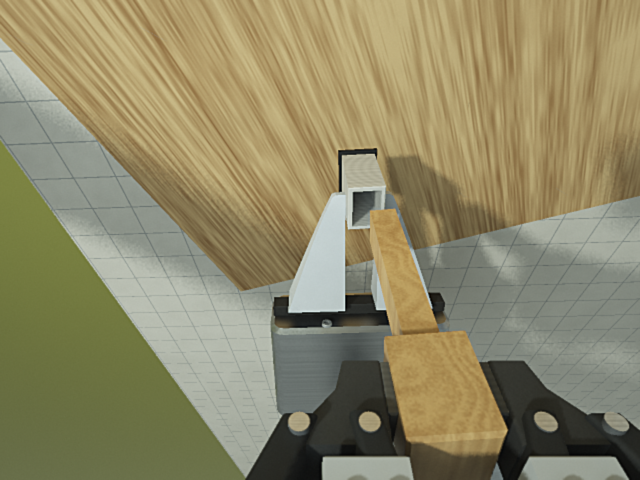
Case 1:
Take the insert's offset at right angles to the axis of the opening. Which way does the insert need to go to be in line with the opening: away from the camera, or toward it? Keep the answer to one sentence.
It needs to go toward the camera.
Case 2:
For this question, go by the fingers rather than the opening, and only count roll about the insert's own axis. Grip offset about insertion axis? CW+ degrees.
-4°
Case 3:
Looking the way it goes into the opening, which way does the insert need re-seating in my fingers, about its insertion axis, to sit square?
Clockwise
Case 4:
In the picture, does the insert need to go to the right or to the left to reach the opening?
It needs to go to the left.
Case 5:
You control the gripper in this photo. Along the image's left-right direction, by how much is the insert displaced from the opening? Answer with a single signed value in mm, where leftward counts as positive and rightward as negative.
-4.4 mm
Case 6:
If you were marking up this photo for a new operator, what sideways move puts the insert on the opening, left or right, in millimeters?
Left, 4.4 mm
